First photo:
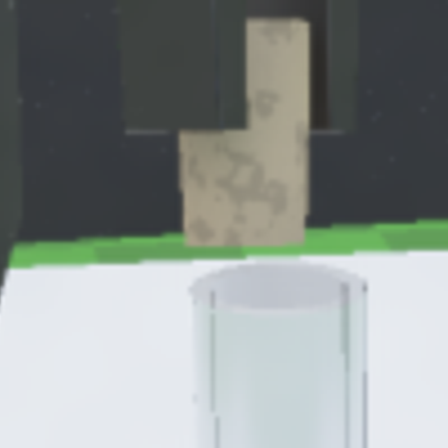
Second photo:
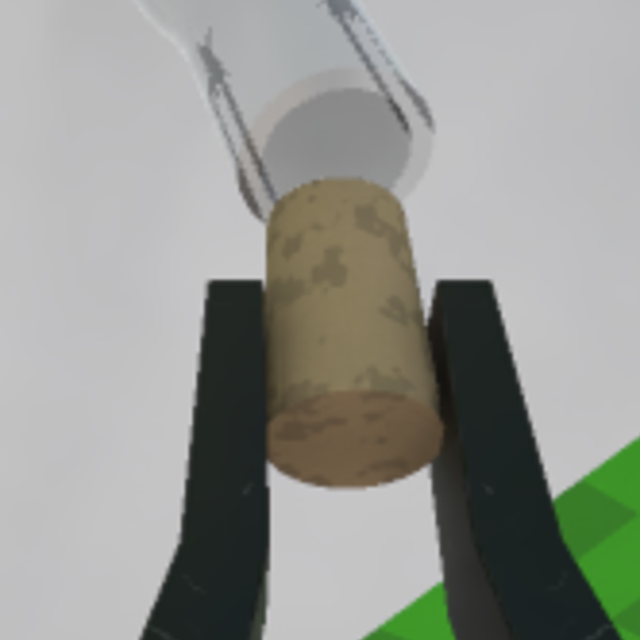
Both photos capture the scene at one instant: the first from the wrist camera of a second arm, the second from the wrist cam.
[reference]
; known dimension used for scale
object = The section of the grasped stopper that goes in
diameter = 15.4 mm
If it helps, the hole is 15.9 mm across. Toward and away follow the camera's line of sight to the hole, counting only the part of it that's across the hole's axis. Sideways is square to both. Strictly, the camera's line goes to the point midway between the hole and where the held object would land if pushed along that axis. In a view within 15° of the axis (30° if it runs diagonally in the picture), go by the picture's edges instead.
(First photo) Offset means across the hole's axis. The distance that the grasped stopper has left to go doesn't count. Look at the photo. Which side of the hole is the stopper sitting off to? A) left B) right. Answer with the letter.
A

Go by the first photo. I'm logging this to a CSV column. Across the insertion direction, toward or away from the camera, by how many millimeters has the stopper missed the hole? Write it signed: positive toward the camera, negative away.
-4.3

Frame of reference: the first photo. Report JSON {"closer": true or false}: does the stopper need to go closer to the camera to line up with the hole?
{"closer": true}

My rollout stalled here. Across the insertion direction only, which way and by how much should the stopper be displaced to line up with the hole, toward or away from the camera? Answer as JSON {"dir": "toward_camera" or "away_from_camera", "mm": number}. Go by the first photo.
{"dir": "toward_camera", "mm": 4.3}

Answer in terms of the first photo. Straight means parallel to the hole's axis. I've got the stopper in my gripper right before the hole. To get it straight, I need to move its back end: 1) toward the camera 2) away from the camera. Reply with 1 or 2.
1

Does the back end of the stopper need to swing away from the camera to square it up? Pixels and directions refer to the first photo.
No
